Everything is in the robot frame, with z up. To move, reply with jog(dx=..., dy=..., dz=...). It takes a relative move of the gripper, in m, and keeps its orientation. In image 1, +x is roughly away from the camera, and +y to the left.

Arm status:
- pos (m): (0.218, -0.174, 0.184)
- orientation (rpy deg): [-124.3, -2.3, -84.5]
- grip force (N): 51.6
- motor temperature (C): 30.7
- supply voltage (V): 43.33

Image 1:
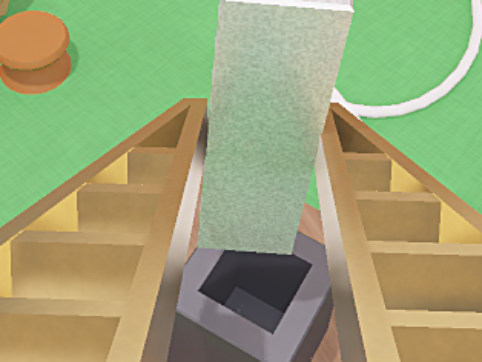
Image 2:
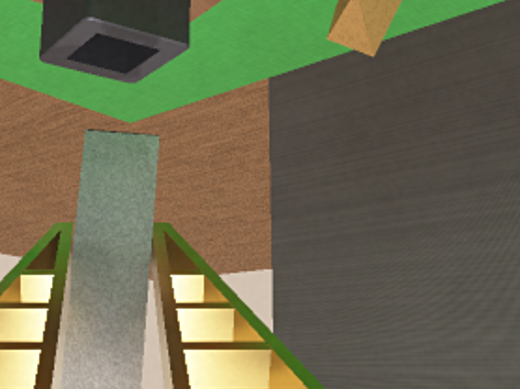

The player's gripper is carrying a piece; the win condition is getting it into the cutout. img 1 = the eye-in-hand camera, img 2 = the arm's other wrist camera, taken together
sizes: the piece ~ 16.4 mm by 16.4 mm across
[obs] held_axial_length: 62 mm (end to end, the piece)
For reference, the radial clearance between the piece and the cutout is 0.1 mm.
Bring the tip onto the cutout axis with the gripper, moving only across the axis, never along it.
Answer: jog(dx=-0.001, dy=-0.003, dz=0.000)
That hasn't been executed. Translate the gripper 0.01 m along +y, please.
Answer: jog(dx=0.000, dy=0.010, dz=0.000)
